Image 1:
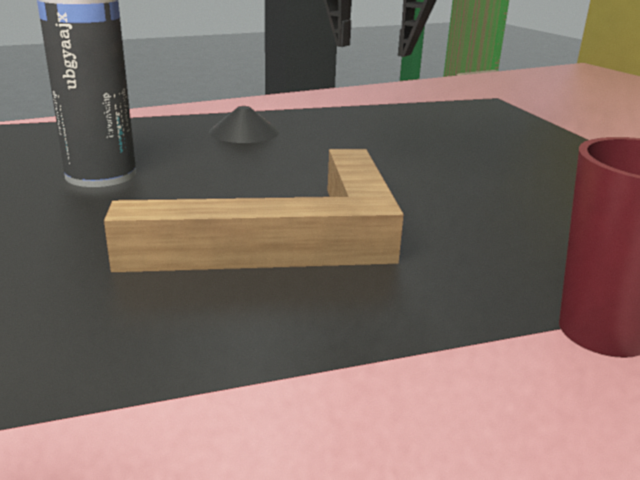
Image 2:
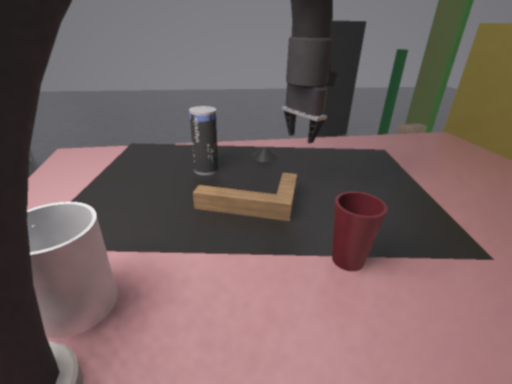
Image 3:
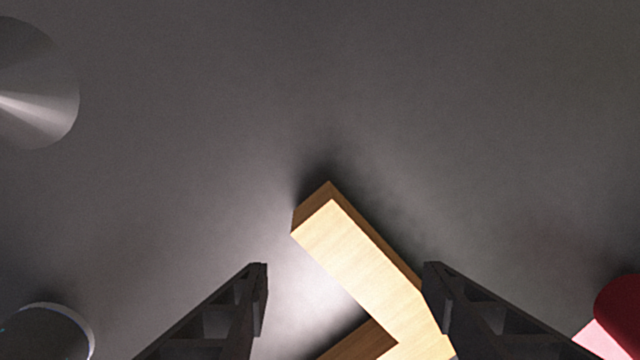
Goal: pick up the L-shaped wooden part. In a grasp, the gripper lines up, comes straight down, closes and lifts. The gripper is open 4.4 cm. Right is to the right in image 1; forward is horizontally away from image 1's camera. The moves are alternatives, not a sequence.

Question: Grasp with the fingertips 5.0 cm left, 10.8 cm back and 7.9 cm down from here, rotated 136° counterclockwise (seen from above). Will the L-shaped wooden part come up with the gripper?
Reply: Yes

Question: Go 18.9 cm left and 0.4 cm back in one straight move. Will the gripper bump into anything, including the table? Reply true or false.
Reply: true

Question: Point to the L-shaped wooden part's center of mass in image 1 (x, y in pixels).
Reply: [295, 217]
